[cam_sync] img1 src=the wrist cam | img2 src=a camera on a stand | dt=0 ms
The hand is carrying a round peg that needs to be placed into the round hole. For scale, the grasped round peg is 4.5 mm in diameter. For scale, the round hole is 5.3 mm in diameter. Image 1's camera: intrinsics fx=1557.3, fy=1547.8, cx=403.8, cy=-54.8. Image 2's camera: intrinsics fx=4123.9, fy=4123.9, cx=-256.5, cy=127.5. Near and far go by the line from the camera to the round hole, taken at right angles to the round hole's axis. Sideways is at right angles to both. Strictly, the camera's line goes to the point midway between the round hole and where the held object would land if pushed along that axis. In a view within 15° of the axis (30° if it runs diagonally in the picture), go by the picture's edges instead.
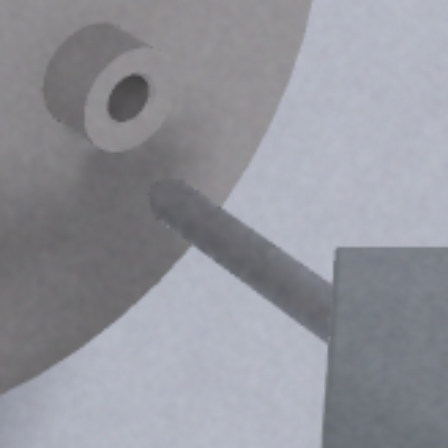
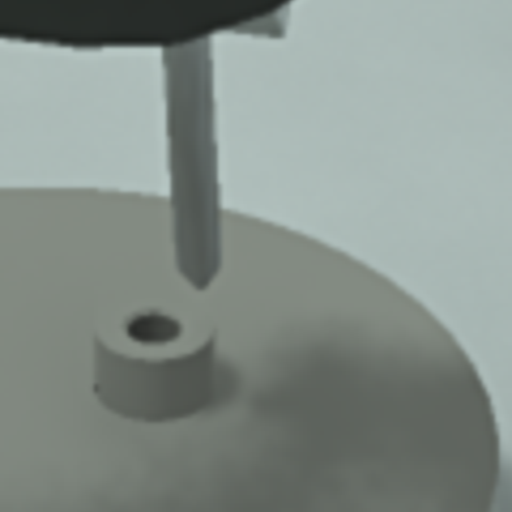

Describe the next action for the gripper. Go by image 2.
Tilt the round peg's tail end 3° right and 2° to the far side, pivoting on its tip. Move the round peg 4.4 mm left and 4.7 mm to the far side. Then push it straight in.
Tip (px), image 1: [154, 188]
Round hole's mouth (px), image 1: [131, 100]
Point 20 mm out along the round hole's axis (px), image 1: [257, 179]
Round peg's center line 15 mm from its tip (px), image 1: [245, 253]
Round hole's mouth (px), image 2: [154, 325]
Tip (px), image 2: [200, 285]
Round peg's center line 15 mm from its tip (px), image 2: [192, 155]
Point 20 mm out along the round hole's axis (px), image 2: [153, 151]
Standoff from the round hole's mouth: 7.8 mm
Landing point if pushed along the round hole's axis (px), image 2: [200, 353]
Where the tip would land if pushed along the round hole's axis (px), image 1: [108, 157]
